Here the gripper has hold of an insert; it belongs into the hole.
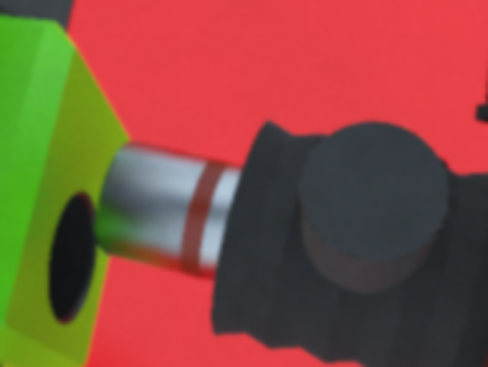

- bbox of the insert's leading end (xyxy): [95, 141, 139, 251]
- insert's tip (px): (118, 196)
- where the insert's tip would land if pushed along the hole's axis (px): (71, 191)
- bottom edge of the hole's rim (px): (66, 319)
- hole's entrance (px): (74, 257)
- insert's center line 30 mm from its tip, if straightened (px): (442, 233)
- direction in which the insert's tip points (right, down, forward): [-0.97, -0.24, 0.08]
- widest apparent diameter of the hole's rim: 125 px
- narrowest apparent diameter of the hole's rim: 43 px
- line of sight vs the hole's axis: 70 degrees

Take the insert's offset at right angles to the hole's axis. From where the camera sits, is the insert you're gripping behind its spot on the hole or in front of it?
In front

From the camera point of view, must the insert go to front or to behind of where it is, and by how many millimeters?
To behind, 3.2 mm
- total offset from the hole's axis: 7.0 mm
